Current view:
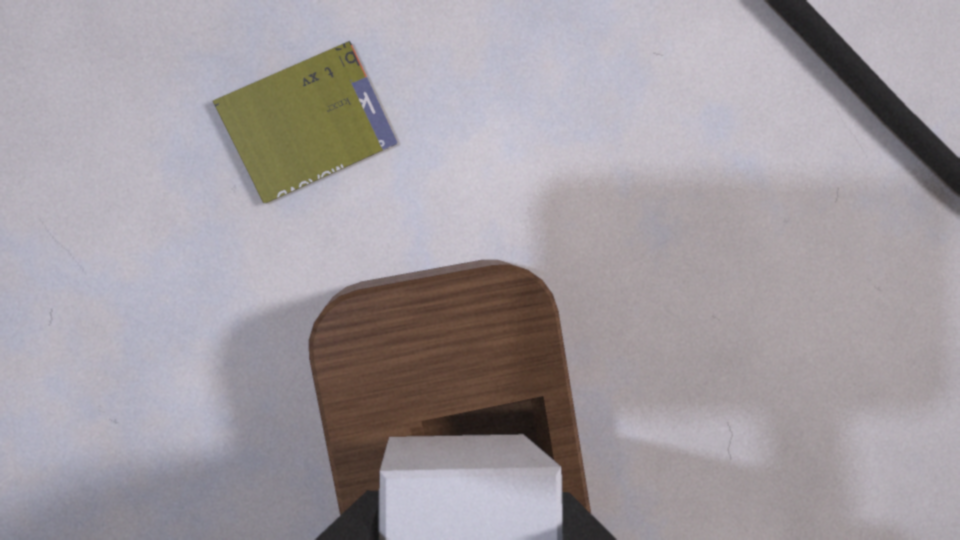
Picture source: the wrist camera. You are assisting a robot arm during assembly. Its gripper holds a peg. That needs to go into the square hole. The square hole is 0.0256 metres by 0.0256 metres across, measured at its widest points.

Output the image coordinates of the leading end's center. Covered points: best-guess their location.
(456, 503)
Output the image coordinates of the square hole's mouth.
(493, 468)
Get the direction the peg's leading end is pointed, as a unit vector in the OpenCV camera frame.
[-0.09, 0.10, 0.99]
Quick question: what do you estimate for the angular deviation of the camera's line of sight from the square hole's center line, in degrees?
22 degrees
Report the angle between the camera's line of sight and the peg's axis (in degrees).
13 degrees
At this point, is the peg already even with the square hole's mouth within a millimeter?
no
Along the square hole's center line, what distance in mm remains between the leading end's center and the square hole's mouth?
12.3 mm
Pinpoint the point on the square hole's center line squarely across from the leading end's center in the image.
(502, 491)
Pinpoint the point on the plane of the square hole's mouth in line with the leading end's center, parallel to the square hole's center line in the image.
(451, 479)
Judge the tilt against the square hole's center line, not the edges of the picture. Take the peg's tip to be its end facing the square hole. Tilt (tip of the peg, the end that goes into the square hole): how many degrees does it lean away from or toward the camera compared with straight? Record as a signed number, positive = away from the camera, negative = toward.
10°
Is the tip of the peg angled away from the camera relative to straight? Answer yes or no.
yes
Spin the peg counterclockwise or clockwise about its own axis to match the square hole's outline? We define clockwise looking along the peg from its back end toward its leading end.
counterclockwise
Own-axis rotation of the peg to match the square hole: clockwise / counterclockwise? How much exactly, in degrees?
counterclockwise, 11 degrees
